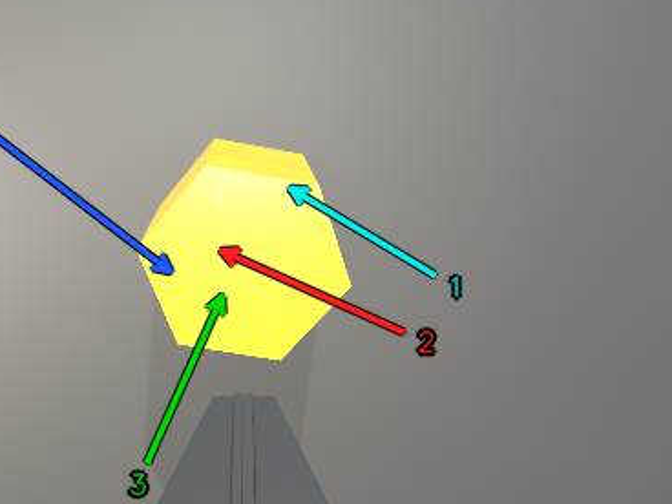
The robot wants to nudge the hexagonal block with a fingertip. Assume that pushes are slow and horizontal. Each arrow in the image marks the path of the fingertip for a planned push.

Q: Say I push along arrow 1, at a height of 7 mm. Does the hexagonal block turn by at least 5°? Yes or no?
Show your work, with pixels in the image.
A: The push goes from (433, 274) to (291, 188).
In the image, it goes mostly left.
The center of mass is at (245, 241). Projected to the push's height, it's at (245, 229).
The push's line passes above the center of mass.
Pushing left, above the center of mass, turns it counterclockwise.
Answer: Yes
